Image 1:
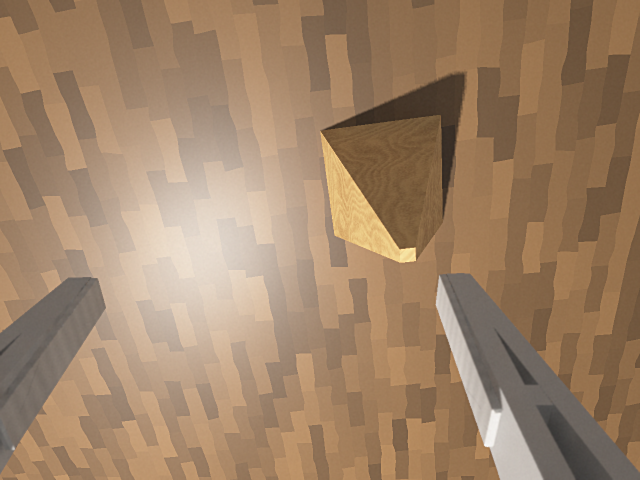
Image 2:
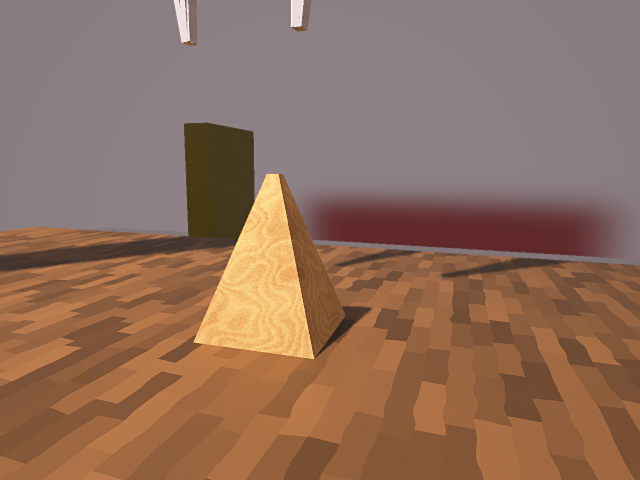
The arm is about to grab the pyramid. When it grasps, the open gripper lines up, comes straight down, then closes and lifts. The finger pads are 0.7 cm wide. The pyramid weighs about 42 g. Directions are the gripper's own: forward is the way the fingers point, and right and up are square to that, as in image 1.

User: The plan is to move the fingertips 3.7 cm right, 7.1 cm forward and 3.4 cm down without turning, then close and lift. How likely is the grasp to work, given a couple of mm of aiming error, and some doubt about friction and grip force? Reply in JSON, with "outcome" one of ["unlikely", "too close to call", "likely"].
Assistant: {"outcome": "likely"}

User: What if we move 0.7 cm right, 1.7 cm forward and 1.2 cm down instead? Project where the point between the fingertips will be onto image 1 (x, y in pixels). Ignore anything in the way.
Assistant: [311, 291]

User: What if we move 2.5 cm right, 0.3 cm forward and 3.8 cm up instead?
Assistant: [421, 61]

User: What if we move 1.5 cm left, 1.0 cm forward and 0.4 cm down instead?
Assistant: [202, 278]
